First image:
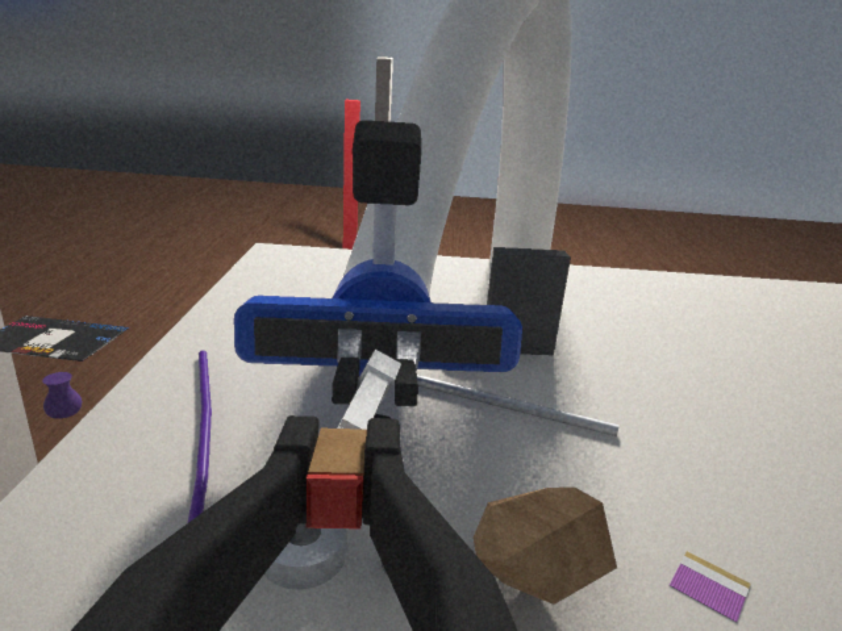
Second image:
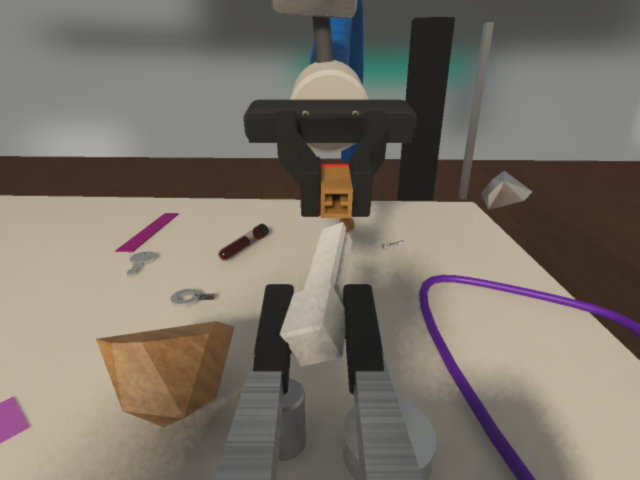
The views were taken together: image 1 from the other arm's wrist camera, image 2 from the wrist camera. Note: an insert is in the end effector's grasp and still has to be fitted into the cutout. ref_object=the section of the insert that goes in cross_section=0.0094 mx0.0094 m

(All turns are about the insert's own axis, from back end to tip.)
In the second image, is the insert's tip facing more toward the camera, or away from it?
away
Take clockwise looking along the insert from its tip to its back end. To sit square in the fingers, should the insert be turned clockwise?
no
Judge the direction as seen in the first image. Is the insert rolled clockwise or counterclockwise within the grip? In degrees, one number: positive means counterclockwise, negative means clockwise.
-26
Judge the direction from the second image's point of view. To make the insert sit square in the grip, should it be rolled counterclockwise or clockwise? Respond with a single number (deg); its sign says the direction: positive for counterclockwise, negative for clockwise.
-26
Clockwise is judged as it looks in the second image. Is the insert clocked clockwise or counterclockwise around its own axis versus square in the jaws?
counterclockwise
